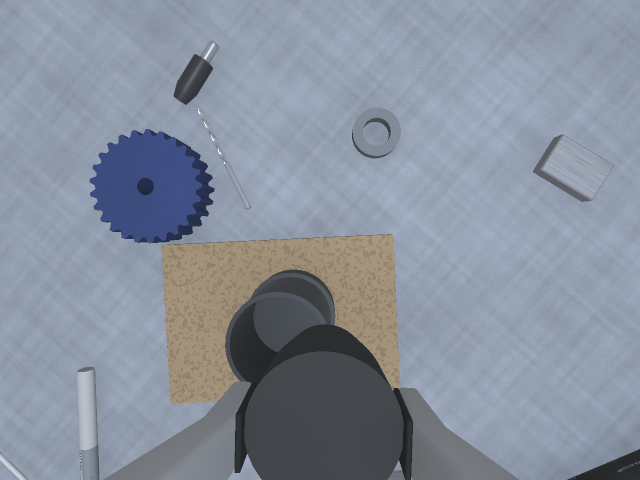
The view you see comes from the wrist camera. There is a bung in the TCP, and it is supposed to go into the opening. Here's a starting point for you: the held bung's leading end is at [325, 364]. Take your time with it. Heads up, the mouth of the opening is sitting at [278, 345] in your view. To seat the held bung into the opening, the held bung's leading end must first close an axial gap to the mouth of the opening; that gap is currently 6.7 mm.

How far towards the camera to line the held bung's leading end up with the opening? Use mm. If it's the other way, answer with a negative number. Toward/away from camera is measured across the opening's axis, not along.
0
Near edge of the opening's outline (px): [288, 297]
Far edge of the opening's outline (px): [267, 392]
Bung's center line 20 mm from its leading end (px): [324, 390]
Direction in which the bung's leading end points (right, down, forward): [0.03, -0.02, 1.00]
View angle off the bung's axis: 20 deg
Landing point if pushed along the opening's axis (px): [325, 357]
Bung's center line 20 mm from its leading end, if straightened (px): [324, 390]
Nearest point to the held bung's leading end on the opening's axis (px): [275, 351]
